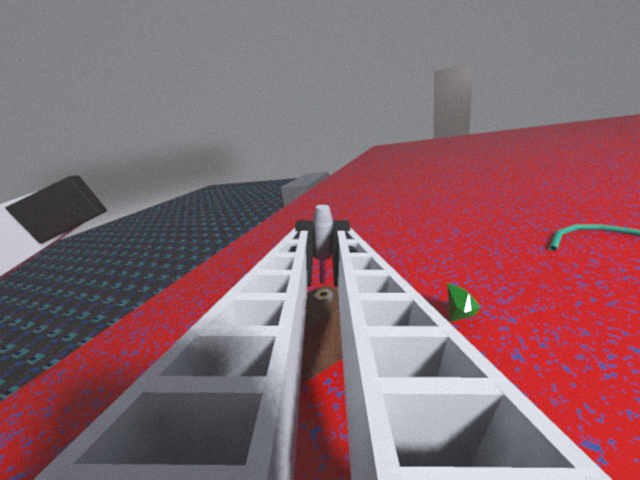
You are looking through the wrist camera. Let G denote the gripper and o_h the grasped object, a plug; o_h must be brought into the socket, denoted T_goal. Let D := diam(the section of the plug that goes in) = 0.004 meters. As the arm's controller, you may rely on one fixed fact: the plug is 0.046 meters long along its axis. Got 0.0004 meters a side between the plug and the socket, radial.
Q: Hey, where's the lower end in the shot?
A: (322, 282)
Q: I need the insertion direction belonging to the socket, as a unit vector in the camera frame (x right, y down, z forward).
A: [0.15, 0.91, 0.39]
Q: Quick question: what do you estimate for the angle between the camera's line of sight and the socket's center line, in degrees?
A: 56 deg
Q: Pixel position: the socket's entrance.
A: (323, 294)
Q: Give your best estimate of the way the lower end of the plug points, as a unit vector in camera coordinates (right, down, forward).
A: [0.00, 0.90, 0.44]
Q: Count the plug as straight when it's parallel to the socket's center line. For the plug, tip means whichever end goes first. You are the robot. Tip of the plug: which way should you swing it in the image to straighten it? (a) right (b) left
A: a
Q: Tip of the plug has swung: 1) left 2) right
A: 1
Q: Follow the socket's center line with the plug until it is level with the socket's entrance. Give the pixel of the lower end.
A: (324, 293)
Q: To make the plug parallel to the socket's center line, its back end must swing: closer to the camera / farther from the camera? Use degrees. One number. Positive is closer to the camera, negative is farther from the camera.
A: -4
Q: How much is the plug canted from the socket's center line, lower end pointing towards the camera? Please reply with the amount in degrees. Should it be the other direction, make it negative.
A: -4
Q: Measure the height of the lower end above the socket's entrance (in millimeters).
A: 7.8 mm
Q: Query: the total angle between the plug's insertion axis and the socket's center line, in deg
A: 9 deg
